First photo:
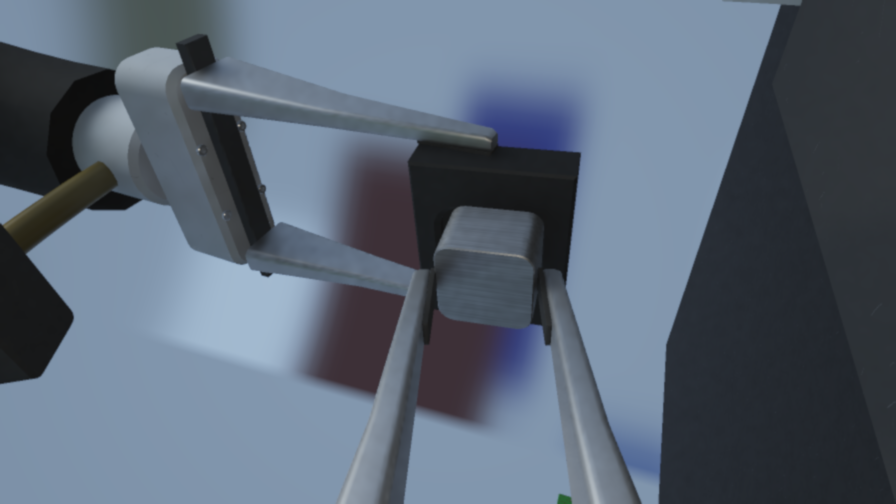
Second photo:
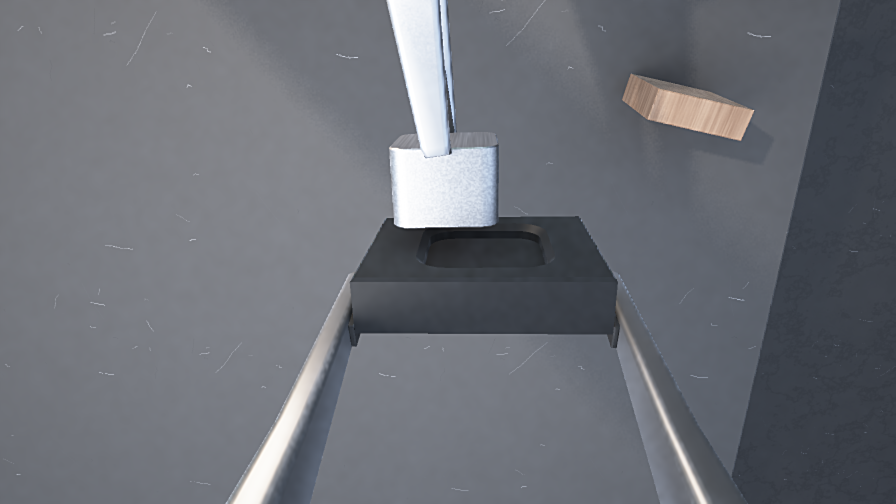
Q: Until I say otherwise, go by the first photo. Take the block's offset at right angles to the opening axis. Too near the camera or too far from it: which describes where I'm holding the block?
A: Too near the camera.

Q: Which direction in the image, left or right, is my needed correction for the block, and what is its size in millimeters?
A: Left, 1.9 mm
